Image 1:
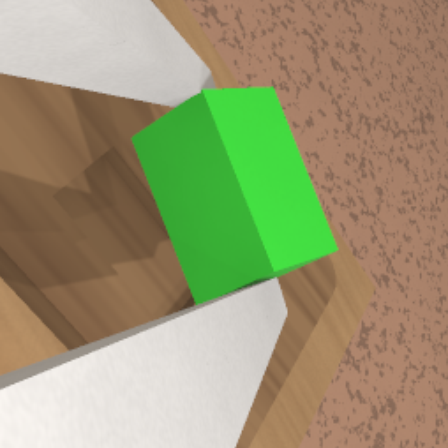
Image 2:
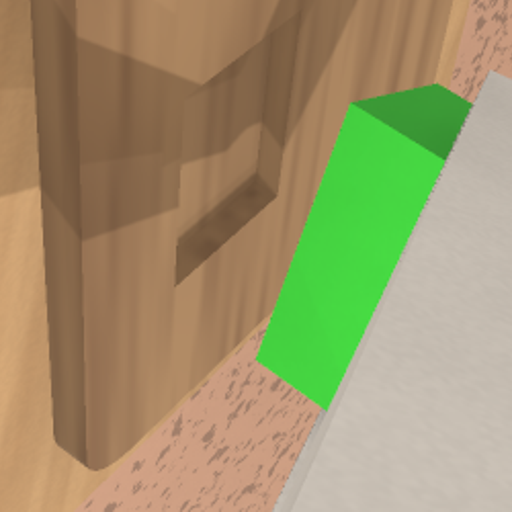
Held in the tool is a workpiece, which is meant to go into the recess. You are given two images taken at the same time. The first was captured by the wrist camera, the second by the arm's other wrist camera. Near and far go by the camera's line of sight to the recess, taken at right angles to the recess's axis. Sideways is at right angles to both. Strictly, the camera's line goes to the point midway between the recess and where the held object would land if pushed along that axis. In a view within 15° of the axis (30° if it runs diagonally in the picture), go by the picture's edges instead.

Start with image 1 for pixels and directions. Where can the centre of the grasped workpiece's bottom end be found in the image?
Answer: [200, 213]
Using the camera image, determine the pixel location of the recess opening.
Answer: [141, 240]
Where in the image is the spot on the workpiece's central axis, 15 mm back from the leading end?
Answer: [249, 186]
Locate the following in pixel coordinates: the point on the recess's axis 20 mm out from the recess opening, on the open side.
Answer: [213, 213]
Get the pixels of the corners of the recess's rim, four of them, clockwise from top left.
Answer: [52, 196], [113, 146], [215, 277], [170, 335]
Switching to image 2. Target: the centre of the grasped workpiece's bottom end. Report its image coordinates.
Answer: [348, 218]
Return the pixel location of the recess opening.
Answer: [236, 152]
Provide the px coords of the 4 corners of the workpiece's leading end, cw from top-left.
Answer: [350, 102], [437, 83], [346, 318], [255, 359]
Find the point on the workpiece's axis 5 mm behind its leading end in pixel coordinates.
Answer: [380, 239]
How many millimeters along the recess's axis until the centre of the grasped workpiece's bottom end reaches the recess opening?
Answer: 16 mm
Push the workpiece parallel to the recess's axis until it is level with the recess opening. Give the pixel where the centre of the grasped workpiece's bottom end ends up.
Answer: [241, 145]
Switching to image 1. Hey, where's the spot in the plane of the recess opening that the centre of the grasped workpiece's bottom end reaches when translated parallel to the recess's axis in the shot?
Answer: [142, 236]
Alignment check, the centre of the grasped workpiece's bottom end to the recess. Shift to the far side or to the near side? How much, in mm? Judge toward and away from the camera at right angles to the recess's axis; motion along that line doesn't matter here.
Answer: 1 mm to the near side
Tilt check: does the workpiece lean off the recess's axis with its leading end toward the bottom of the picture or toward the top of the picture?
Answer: down
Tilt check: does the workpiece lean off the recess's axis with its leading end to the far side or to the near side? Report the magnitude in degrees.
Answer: 6 degrees to the far side
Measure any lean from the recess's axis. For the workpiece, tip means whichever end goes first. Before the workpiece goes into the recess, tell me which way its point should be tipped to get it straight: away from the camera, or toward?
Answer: Toward
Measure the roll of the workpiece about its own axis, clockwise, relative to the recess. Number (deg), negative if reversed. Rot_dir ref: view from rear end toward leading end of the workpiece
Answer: 27
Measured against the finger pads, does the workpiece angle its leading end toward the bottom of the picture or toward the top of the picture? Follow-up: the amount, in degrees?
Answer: 5 degrees down
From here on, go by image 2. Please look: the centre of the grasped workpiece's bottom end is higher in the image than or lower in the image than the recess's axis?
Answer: higher
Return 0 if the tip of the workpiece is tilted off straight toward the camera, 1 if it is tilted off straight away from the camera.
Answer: 1
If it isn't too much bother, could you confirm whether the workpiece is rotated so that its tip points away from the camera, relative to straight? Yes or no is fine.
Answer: Yes
